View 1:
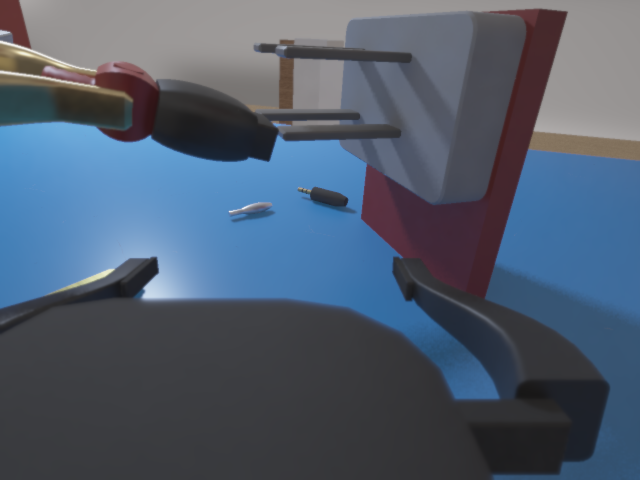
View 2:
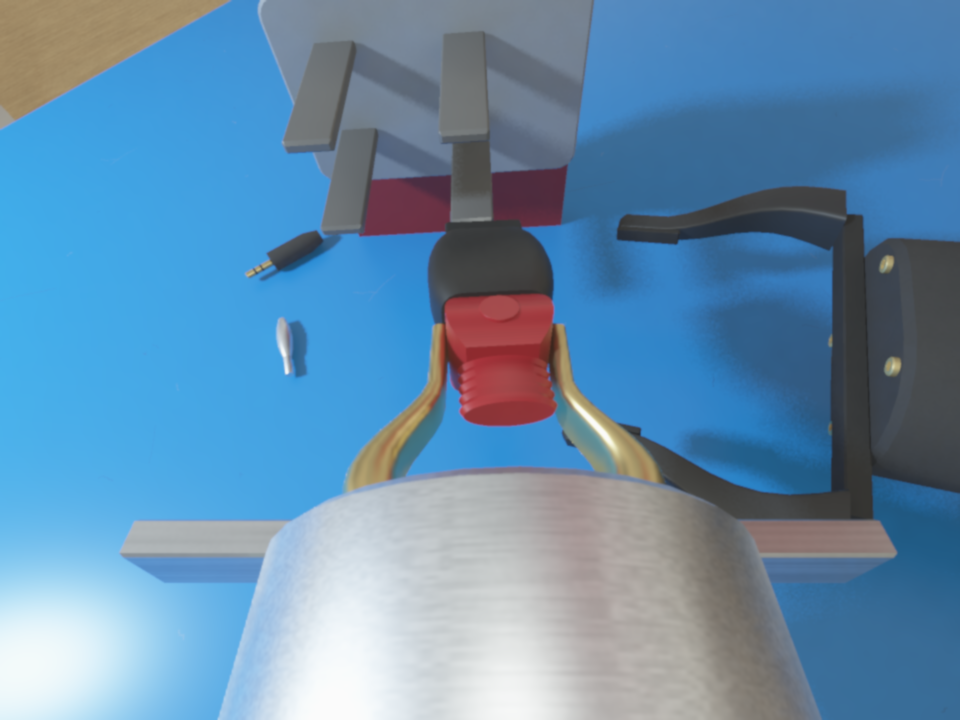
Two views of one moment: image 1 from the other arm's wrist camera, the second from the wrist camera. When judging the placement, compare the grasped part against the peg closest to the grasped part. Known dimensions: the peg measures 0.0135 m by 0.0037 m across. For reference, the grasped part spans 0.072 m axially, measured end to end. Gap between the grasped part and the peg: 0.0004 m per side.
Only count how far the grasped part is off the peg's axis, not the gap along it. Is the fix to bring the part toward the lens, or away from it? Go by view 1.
Away from the lens, 2.9 mm.

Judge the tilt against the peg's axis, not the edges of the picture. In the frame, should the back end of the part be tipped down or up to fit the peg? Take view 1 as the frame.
down

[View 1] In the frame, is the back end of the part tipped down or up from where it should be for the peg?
up

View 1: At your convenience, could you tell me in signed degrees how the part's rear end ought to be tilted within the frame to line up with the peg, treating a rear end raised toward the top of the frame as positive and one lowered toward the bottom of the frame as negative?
-15°

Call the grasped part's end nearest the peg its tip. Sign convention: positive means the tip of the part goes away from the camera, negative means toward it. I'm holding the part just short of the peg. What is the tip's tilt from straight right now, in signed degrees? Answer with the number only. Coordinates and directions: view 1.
8

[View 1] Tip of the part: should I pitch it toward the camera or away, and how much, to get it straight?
Toward, 8°

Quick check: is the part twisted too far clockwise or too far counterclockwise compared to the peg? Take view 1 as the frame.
clockwise

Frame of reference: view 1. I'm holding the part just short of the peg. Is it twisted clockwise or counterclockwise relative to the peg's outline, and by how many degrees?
Clockwise, 3 degrees.

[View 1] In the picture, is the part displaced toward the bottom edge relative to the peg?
Yes
